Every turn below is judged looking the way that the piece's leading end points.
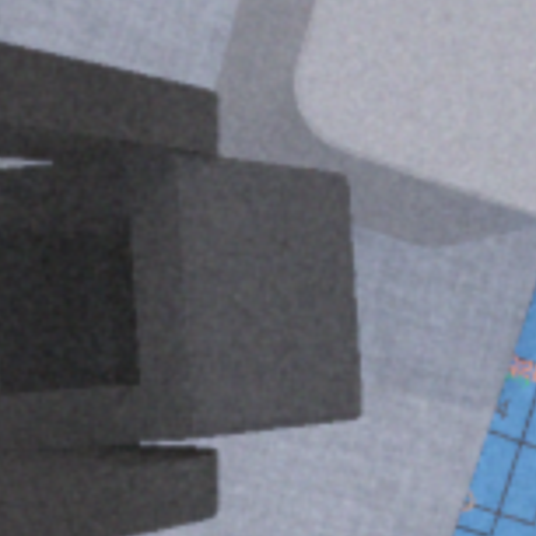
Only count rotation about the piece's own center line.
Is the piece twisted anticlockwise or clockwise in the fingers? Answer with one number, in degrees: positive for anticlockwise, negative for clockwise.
4.1
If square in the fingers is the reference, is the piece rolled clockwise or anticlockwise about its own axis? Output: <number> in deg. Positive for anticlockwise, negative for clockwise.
4.1
